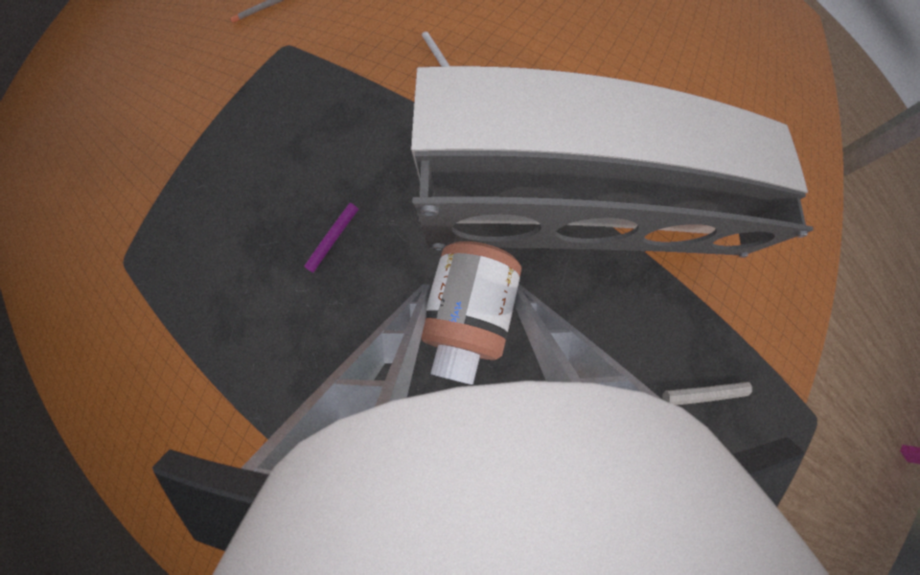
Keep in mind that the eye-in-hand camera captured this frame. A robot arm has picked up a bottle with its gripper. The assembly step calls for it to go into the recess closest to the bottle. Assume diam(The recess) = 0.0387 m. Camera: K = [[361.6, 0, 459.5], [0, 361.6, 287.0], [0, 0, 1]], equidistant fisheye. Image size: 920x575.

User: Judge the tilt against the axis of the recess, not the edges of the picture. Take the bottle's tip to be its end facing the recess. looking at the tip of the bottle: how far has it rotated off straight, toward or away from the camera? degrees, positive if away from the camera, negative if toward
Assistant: +8°
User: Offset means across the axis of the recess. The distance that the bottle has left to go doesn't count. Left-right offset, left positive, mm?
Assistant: 6 mm
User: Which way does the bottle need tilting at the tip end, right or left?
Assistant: Left
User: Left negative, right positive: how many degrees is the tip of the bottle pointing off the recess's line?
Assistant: 14°
